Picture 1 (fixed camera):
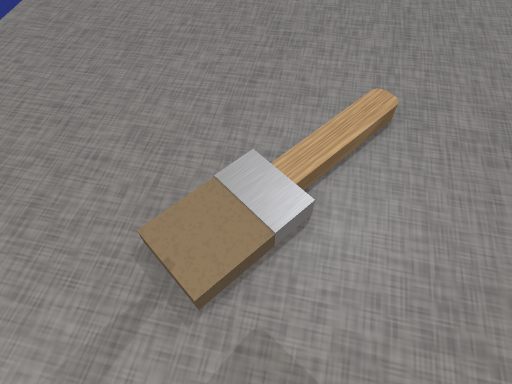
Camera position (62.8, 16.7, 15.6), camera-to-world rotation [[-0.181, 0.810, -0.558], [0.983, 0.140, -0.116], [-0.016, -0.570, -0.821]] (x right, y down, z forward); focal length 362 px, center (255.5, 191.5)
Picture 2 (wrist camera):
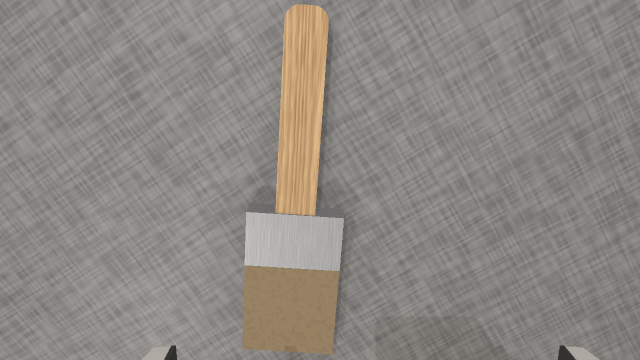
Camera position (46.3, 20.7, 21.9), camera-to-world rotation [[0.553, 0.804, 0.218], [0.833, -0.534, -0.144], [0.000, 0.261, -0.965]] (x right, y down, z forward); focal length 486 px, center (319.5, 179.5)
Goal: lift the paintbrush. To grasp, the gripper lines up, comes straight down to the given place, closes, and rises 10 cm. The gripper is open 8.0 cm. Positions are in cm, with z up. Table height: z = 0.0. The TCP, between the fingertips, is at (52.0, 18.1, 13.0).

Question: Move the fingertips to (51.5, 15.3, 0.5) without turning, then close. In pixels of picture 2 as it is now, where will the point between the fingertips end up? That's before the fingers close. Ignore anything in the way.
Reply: (284, 212)

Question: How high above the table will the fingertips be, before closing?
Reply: 0.5 cm

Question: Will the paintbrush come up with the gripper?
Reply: Yes
